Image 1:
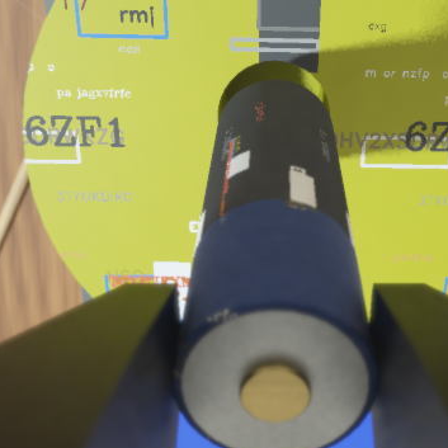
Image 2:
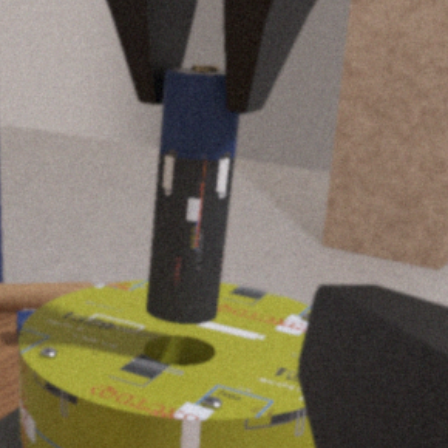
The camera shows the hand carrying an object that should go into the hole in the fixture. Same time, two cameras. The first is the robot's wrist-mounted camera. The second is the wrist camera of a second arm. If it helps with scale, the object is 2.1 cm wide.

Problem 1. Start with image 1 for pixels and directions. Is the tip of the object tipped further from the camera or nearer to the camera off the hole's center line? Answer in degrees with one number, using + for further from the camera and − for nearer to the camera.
-3

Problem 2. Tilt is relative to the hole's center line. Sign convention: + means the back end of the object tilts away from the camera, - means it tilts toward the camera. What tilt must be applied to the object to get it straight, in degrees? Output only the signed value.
-3

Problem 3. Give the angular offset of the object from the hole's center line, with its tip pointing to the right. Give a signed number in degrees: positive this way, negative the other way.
+1

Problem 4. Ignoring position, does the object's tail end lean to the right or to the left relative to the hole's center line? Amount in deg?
Left, 1°
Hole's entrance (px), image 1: [274, 118]
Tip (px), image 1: [275, 137]
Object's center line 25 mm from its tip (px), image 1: [275, 197]
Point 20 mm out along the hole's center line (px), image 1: [275, 151]
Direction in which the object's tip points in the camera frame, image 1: [-0.02, -0.55, 0.84]
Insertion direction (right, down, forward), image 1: [-0.04, -0.50, 0.87]
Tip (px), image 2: [181, 312]
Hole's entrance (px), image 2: [179, 350]
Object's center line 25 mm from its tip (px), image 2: [189, 231]
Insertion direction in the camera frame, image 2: [0.02, 0.92, 0.38]
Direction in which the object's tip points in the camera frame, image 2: [-0.03, 0.94, 0.35]
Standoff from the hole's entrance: 12.3 mm
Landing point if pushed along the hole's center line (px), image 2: [179, 350]
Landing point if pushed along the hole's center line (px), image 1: [274, 117]

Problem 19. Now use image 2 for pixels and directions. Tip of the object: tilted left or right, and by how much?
Left by 2°

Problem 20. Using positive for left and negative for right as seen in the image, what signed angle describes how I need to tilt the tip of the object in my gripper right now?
-2°
